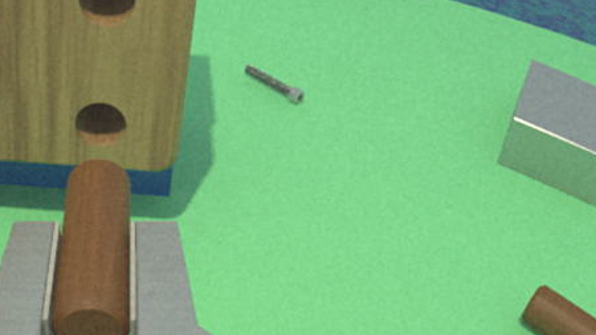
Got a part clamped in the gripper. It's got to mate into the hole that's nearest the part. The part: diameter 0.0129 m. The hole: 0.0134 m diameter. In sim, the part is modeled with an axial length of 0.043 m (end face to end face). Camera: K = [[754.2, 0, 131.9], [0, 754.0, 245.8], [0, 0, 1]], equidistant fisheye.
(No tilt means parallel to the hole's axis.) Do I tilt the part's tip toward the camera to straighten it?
Yes.
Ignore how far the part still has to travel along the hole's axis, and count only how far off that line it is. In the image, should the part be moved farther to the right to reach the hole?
No
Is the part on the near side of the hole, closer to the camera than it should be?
Yes
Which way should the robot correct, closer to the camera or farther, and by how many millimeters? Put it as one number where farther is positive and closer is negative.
+12 mm
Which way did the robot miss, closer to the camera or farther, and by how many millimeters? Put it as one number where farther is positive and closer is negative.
-12 mm
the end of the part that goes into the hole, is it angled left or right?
left
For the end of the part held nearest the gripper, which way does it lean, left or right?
right
